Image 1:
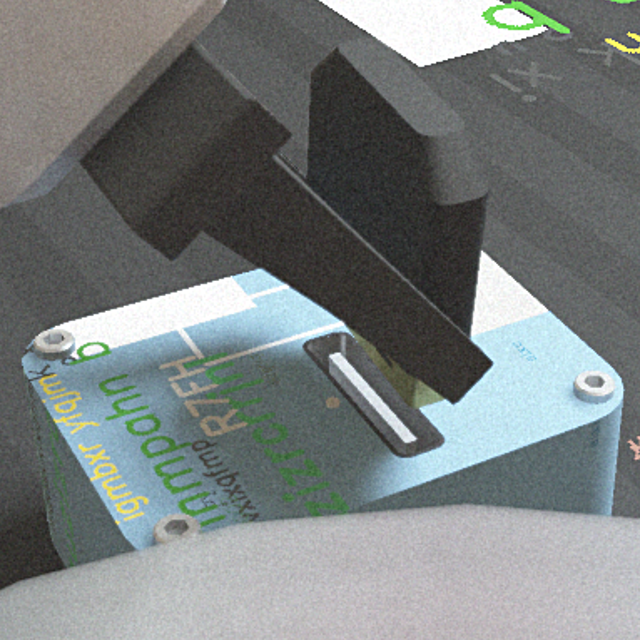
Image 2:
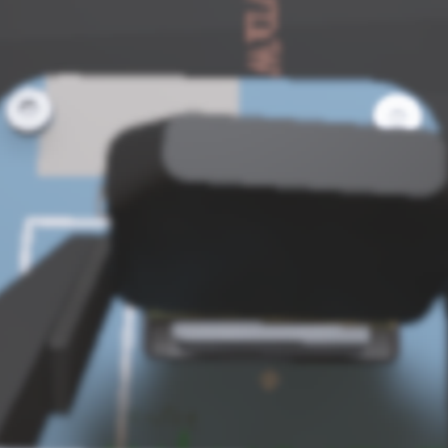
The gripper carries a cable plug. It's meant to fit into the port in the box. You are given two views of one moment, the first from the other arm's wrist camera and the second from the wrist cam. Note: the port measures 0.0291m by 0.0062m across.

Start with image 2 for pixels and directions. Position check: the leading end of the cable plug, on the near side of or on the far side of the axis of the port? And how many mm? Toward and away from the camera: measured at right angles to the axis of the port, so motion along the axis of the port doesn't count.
Far side, 1.3 mm
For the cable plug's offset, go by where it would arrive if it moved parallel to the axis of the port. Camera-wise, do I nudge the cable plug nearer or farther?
nearer
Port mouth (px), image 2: (271, 330)
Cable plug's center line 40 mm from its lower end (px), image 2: (306, 152)
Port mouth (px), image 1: (371, 391)
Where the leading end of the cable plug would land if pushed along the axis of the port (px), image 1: (379, 388)
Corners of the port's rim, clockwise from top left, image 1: (304, 344), (343, 332), (443, 442), (402, 457)
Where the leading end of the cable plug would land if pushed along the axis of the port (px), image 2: (271, 319)
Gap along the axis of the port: 7.9 mm
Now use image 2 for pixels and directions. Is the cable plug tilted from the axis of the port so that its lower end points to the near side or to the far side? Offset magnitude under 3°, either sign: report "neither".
neither
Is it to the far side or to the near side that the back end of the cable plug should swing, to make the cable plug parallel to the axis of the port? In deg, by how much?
Near side, 1.0°
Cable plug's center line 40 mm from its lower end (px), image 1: (399, 85)
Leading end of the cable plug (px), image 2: (270, 300)
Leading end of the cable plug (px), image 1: (379, 342)
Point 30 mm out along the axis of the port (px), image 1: (369, 203)
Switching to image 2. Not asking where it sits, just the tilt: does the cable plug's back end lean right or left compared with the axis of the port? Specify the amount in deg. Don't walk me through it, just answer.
Right, 5.4°
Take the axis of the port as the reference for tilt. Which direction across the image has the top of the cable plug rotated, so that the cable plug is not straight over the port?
Right
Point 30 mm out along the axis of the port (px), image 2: (266, 246)
